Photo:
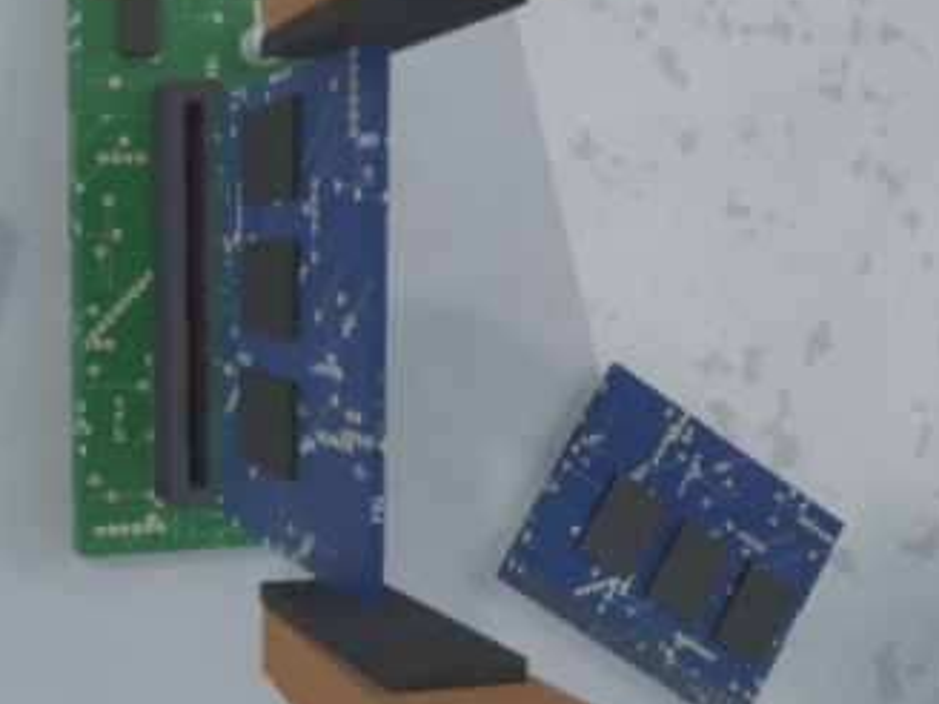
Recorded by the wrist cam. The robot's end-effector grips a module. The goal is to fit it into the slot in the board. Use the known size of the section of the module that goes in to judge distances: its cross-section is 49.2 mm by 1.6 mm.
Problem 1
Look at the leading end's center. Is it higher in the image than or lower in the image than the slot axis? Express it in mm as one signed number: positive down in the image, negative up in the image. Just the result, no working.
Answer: 1.2

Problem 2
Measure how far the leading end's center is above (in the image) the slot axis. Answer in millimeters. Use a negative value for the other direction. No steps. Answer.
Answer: -1.2

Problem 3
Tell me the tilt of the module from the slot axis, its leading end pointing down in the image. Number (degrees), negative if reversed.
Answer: -1

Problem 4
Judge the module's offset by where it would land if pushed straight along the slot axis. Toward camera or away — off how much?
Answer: 1.7 mm toward the camera.

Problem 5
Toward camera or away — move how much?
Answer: 1.7 mm away from the camera.
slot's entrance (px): [197, 293]
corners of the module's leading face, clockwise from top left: [215, 100], [228, 100], [224, 506], [211, 506]
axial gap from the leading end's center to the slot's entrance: 12.6 mm
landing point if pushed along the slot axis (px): [184, 301]
